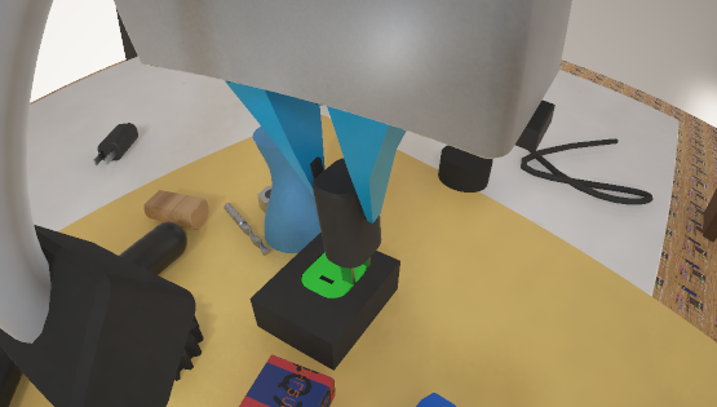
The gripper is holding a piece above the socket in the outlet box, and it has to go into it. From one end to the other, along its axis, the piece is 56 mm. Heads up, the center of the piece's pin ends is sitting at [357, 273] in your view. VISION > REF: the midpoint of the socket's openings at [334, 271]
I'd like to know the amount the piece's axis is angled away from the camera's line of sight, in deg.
41 degrees
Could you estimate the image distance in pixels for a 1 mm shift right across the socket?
2.1
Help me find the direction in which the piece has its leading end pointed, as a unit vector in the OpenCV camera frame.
[0.07, 0.65, 0.76]
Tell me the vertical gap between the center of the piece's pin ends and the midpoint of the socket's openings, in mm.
5.0 mm
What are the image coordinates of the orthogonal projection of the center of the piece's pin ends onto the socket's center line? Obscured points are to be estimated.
[334, 264]
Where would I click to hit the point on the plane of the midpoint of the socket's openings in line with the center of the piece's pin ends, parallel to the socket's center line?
[356, 280]
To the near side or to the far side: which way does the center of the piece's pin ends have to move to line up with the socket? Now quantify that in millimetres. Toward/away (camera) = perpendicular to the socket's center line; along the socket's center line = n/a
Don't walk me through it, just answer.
far side, 6.1 mm
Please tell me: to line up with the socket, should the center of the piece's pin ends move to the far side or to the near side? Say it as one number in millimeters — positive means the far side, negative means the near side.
6.1
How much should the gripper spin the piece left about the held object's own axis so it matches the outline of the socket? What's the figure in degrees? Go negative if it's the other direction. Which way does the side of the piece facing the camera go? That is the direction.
-3
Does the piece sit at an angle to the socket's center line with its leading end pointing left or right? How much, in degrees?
right, 5 degrees
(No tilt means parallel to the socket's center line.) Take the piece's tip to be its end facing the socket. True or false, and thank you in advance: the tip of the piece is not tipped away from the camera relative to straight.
False
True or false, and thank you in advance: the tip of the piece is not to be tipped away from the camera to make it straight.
True
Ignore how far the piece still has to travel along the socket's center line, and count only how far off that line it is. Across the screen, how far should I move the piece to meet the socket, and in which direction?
10.7 mm to the left
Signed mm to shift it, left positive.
10.7 mm
